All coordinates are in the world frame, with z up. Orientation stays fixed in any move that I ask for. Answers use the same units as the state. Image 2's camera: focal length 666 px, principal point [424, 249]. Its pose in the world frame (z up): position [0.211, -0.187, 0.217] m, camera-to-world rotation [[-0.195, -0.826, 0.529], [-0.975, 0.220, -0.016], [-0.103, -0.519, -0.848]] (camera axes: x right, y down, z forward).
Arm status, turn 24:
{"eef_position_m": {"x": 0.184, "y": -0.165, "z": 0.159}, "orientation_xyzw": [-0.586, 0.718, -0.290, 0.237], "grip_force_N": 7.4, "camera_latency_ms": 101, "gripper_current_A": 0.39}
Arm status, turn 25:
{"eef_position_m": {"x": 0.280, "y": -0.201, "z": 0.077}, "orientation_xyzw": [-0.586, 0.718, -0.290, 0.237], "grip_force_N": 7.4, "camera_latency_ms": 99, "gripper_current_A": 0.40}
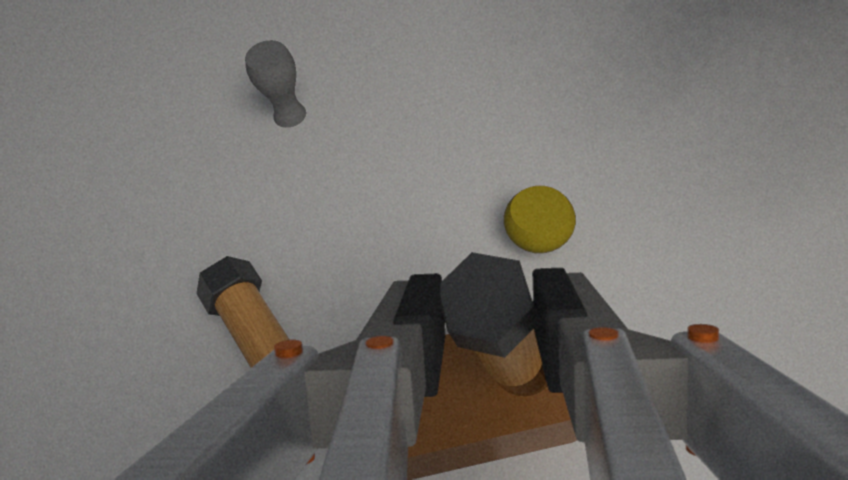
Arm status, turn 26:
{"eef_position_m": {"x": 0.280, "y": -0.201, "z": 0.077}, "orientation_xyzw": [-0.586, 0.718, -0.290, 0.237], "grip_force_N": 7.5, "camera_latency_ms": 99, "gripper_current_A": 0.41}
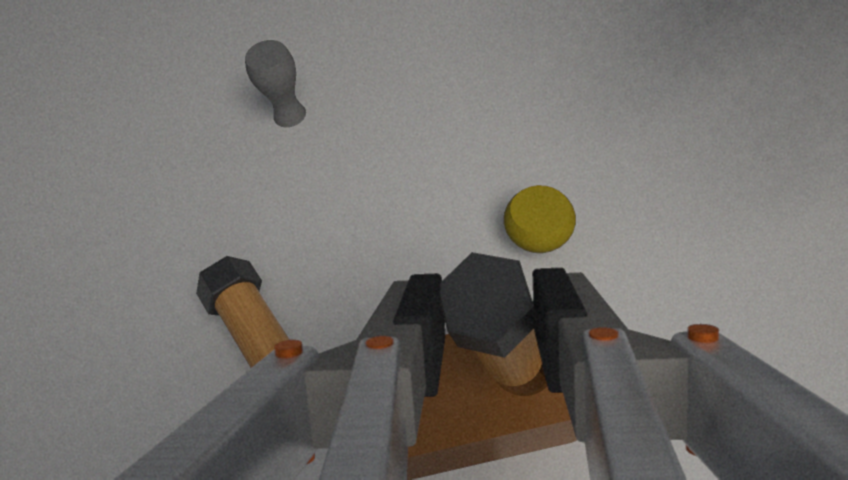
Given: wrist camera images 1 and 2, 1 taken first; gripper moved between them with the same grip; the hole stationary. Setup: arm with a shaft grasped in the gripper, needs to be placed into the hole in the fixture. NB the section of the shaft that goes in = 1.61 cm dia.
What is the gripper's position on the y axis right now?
-0.201
